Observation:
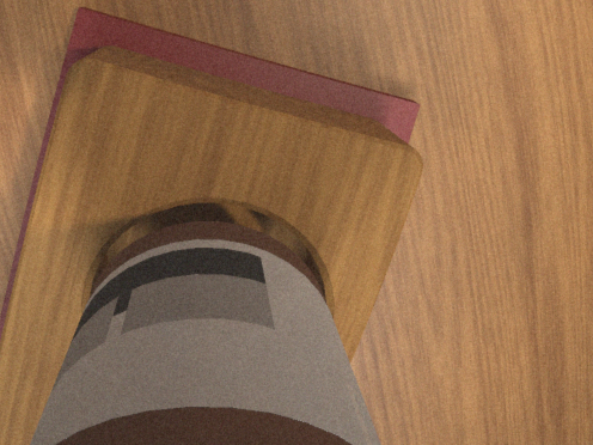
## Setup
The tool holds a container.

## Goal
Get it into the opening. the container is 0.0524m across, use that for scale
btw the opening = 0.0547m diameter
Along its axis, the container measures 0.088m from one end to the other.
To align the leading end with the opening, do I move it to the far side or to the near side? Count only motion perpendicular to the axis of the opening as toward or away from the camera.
far side

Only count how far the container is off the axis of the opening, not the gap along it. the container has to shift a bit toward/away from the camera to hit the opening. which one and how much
away, 0.6 mm
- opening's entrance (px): x=207, y=315
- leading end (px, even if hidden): x=206, y=329
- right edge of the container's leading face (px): x=317, y=325
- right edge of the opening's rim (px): x=327, y=311
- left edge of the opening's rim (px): x=88, y=314
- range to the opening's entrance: 16.3 cm
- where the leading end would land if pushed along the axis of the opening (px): x=206, y=313
